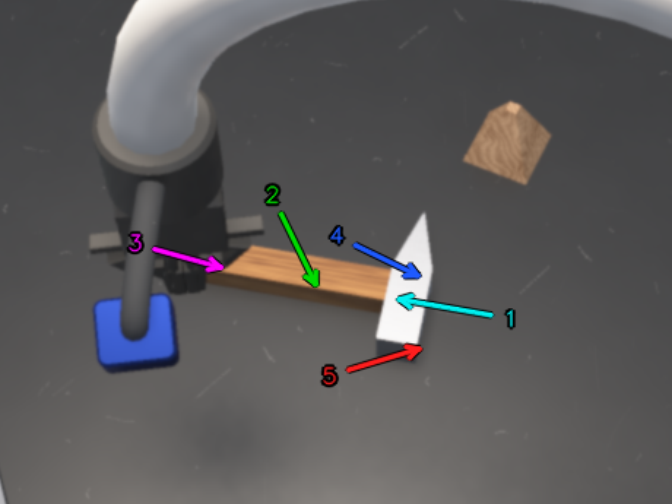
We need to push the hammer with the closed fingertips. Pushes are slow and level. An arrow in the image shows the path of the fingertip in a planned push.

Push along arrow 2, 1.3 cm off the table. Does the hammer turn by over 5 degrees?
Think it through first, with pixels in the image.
The push goes from [281, 213] to [315, 284].
In the image, it goes mostly down.
The center of mass is at [396, 295].
The push's line passes left of the center of mass.
Pushing down, left of the center of mass, turns it counterclockwise.
Answer: Yes.
